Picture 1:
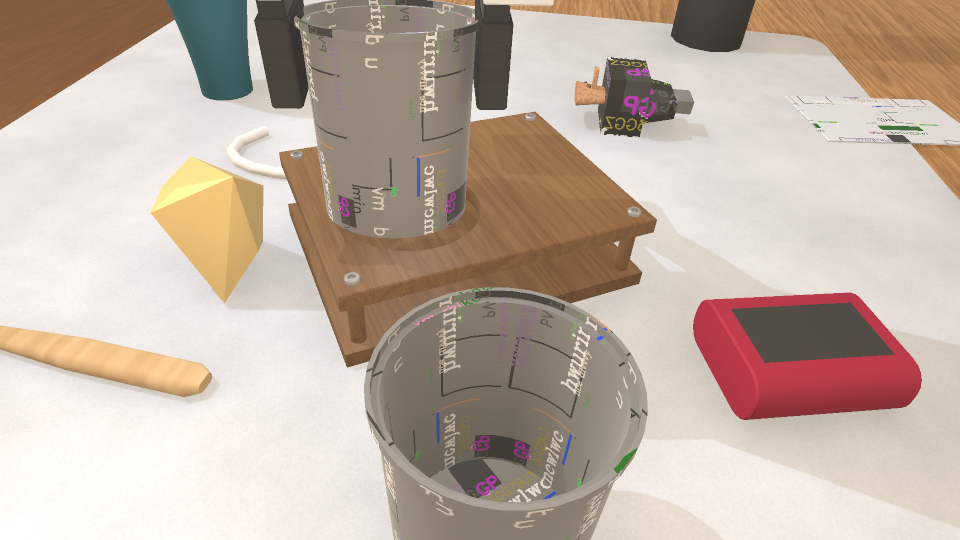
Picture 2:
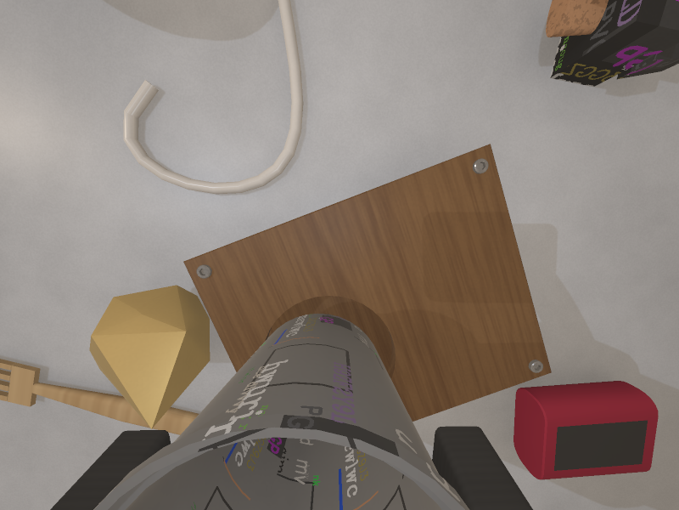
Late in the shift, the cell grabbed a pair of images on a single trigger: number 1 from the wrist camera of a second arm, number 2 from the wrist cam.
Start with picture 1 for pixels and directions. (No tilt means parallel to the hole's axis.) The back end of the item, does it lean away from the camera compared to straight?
Yes
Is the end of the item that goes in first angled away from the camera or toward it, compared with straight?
toward
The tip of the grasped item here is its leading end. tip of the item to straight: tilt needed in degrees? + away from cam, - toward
+7°
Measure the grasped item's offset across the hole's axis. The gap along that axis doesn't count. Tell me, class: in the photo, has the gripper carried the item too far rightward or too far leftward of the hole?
It has carried it too far leftward.
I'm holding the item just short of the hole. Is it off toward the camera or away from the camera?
It's off toward the camera.
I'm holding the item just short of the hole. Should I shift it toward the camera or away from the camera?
I should shift it away from the camera.
